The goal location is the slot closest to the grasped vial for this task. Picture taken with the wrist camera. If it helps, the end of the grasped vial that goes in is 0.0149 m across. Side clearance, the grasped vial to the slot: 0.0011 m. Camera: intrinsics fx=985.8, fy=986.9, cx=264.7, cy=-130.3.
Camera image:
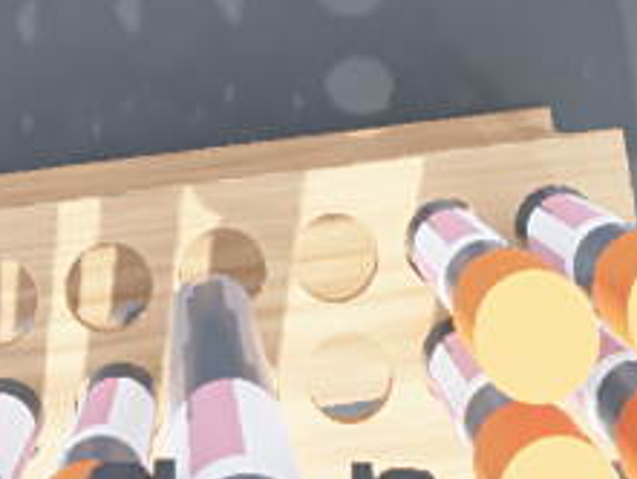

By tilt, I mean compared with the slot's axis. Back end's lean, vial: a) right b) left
a
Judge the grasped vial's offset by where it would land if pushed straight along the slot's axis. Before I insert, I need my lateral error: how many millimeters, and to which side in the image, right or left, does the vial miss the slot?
2.3 mm, left
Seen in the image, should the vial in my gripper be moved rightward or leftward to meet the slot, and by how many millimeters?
Rightward, 2.3 mm
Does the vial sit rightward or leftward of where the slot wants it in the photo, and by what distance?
Leftward, 2.3 mm
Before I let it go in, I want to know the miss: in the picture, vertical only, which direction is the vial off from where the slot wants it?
Down
